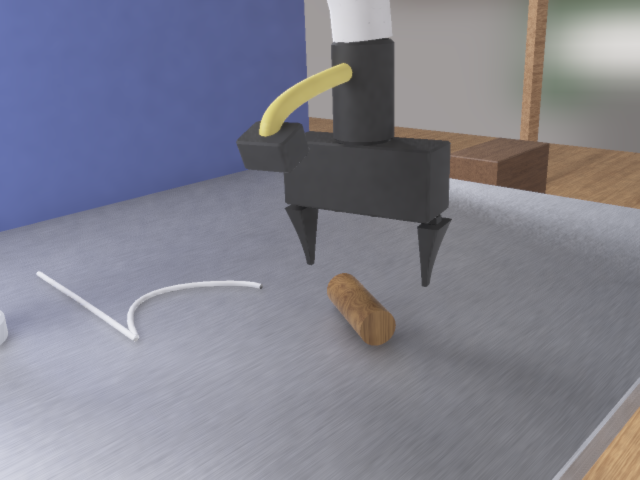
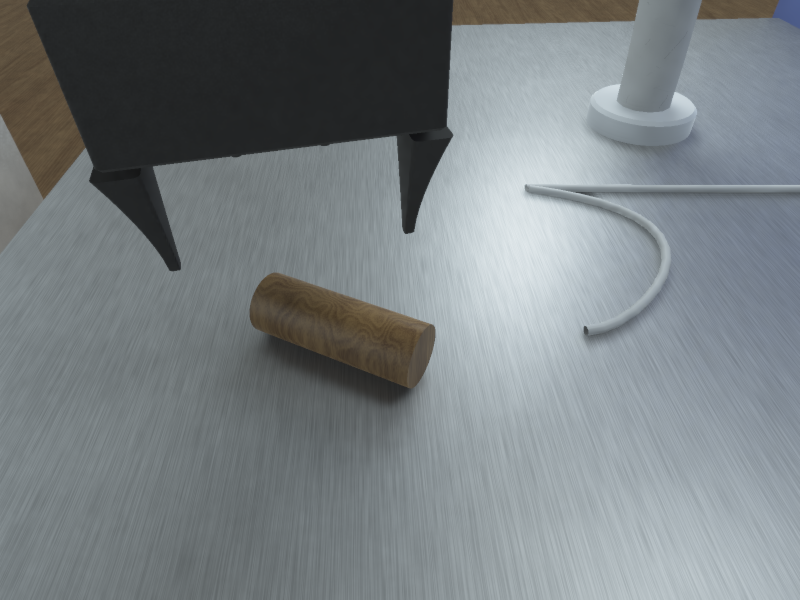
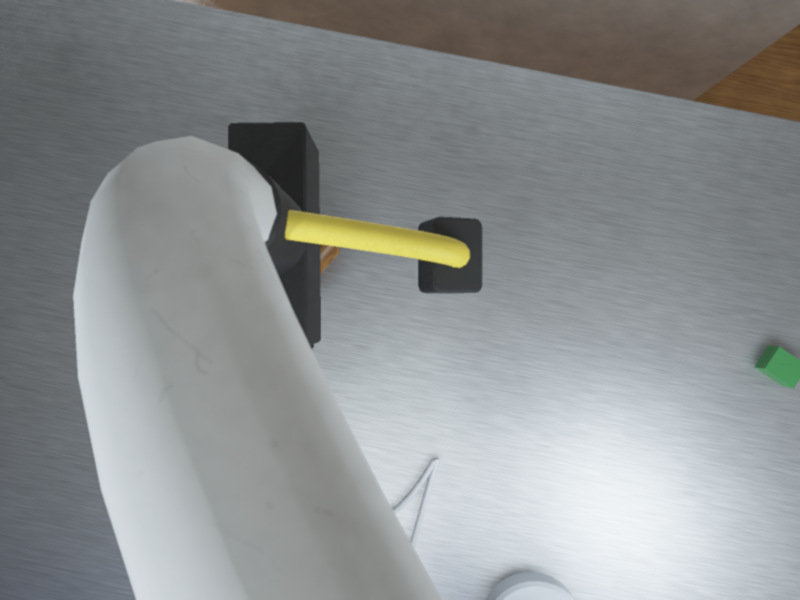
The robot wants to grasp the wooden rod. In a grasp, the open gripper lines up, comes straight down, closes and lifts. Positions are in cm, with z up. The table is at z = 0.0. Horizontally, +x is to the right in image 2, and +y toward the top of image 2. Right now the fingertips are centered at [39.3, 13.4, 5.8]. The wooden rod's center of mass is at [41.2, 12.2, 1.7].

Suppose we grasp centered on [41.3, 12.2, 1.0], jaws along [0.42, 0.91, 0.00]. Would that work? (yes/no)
yes
